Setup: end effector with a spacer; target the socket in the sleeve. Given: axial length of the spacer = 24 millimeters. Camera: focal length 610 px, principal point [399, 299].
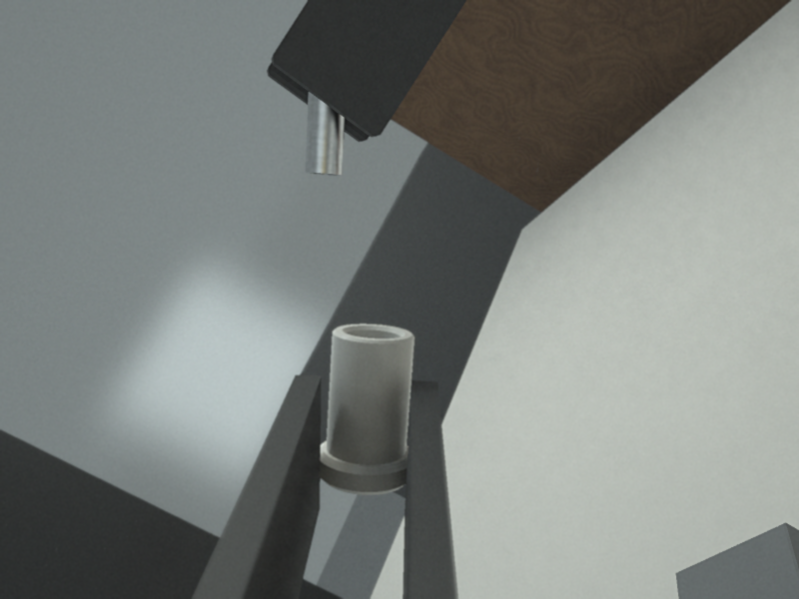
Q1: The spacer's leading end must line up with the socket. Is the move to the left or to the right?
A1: right
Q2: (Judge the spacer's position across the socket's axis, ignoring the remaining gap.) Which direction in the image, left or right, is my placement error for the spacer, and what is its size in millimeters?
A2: Left, 10.3 mm
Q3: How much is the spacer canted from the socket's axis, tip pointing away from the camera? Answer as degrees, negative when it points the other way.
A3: 0.0
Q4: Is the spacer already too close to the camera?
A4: No
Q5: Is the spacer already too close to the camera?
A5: No
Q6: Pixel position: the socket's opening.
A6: [373, 331]
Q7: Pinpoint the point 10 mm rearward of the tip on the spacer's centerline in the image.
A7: [325, 121]
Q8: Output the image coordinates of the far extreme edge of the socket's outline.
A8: [372, 326]
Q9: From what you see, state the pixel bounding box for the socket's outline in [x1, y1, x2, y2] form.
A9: [346, 326, 401, 338]
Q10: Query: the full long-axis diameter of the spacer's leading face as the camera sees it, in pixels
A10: 37
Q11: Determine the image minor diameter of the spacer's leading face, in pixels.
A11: 2
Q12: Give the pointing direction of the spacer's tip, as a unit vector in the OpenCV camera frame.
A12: [-0.07, 0.99, 0.15]
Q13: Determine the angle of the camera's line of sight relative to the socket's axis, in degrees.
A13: 78.2
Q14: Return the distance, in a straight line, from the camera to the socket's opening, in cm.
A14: 9.7 cm
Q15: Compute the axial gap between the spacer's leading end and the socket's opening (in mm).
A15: 25.2
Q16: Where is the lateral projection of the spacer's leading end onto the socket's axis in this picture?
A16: [384, 170]
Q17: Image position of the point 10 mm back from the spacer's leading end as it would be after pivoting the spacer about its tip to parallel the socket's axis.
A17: [325, 121]
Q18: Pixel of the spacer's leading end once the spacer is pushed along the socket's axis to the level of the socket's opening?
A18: [317, 300]
